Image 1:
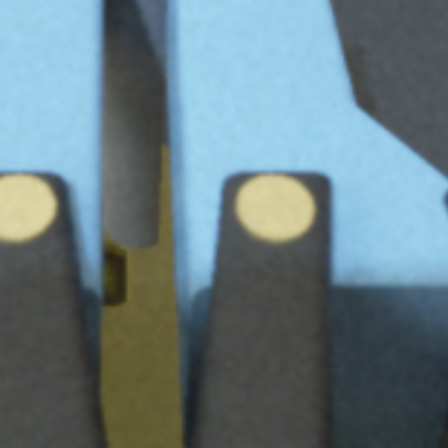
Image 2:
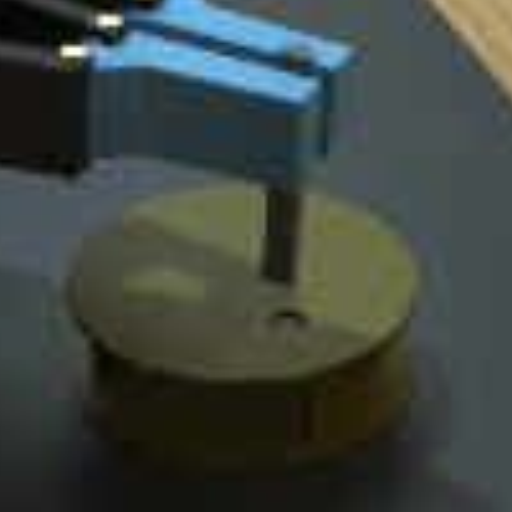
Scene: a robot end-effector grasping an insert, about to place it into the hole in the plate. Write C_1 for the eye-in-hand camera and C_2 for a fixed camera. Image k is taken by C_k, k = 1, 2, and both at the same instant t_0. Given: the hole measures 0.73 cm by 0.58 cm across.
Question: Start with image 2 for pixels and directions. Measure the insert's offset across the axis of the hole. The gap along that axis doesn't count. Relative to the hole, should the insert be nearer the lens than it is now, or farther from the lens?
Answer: Farther
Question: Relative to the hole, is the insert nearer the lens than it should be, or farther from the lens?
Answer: Nearer
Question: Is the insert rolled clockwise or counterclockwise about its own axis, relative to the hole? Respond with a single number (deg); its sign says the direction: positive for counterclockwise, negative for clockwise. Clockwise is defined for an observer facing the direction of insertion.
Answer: 0
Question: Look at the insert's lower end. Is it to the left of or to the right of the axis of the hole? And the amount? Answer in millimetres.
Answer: Left, 1.8 mm
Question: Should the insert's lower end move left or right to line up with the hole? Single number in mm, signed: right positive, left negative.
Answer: +1.8
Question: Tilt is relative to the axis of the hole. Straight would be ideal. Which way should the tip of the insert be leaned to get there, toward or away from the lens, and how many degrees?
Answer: Away from the lens, 2°
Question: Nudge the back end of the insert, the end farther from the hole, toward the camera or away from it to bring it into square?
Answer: Toward the camera
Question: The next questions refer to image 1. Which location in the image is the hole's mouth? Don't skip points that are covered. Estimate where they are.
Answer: (107,272)
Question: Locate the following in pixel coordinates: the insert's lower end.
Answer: (138,218)
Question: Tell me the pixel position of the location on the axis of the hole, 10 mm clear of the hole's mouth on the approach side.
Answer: (113,218)
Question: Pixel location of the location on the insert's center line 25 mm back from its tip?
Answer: (141,47)
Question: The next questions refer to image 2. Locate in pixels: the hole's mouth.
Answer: (288,321)
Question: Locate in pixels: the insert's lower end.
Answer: (278,279)
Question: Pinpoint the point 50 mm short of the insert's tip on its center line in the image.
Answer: (295,54)
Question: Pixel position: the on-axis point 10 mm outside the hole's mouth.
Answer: (287,279)
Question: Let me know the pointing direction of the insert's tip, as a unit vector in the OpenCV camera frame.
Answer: [-0.05, 0.81, 0.58]
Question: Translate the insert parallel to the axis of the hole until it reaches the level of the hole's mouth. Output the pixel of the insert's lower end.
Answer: (279,326)
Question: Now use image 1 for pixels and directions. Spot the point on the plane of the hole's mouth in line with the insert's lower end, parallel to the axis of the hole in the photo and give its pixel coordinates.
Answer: (129,281)
